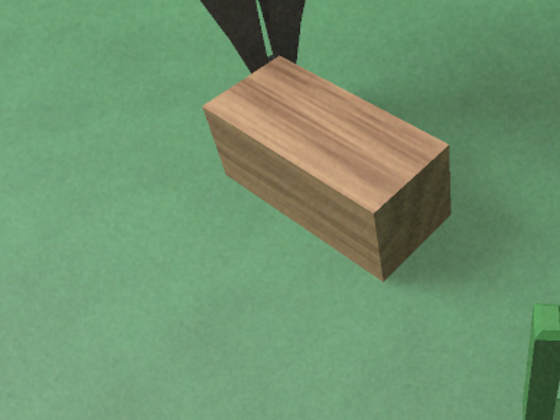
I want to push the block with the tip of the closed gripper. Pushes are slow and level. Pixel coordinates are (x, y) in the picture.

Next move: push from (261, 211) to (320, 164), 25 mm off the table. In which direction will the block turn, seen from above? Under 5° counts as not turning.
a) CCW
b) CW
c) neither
c
